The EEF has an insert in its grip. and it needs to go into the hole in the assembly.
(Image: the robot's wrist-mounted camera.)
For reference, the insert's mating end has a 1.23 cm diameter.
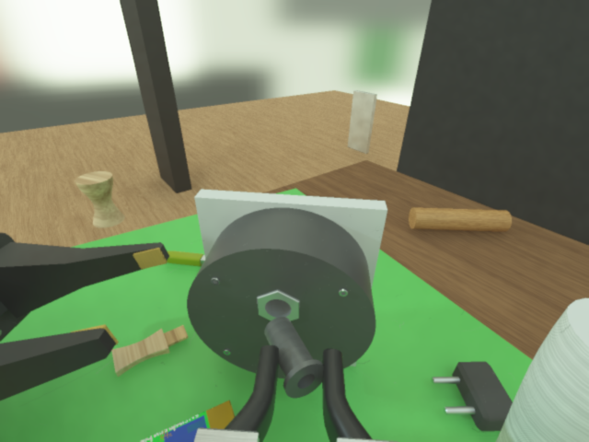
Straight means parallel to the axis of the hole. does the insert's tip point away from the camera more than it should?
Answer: yes
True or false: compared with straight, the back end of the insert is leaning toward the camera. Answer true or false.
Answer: true
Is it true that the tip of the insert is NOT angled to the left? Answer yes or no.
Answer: no
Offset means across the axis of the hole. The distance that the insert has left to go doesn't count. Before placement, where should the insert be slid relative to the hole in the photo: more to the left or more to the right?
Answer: It should be slid more to the left.
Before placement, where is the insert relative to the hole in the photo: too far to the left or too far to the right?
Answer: It's too far to the right.
